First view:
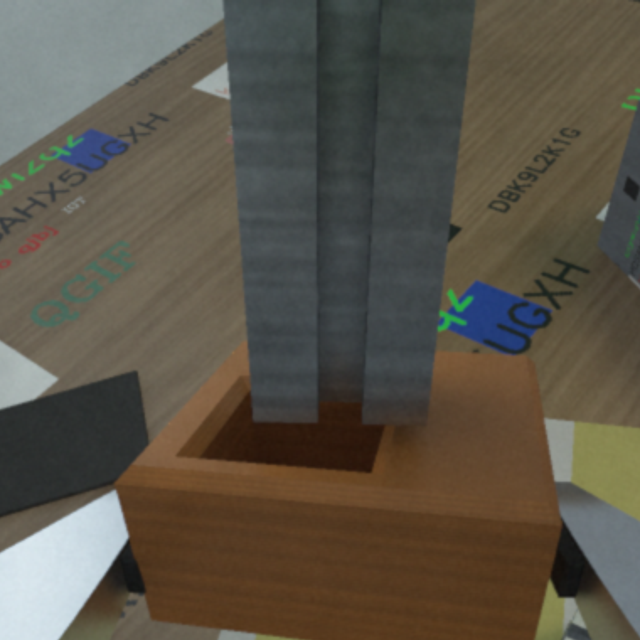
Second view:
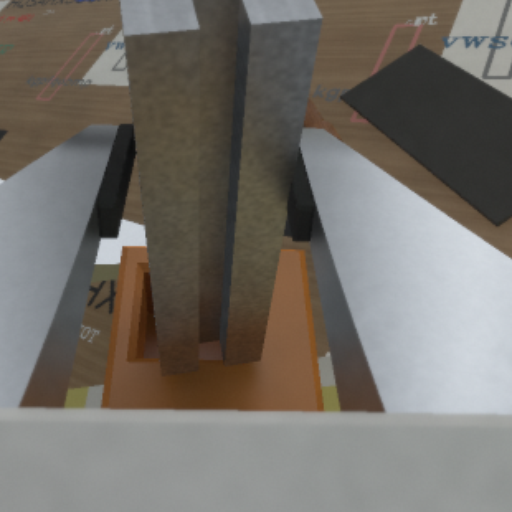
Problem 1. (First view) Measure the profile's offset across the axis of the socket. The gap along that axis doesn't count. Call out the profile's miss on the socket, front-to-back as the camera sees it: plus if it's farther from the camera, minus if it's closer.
+2 mm
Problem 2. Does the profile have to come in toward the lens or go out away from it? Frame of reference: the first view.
in
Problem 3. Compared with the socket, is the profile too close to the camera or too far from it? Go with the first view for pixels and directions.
Too far
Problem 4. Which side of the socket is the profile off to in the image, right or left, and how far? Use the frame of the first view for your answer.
Right, 5 mm
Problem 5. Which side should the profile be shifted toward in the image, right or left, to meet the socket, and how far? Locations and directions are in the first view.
Left, 5 mm
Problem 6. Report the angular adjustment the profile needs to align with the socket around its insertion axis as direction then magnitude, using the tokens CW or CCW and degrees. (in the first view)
CW 10
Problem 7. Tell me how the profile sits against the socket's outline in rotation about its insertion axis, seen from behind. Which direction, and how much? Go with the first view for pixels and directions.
Counterclockwise, 10 degrees
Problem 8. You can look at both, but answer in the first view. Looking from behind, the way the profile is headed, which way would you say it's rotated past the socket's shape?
Counterclockwise.
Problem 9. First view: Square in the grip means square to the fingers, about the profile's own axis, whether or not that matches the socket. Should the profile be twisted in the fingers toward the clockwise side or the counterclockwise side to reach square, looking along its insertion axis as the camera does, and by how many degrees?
the clockwise side, 10 degrees
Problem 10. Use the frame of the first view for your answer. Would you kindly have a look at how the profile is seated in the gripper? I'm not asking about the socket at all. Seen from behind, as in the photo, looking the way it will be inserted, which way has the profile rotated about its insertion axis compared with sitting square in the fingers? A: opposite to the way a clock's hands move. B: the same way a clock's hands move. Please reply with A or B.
A
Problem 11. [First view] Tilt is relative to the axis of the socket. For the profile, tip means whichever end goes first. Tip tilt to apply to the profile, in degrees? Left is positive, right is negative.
-2°
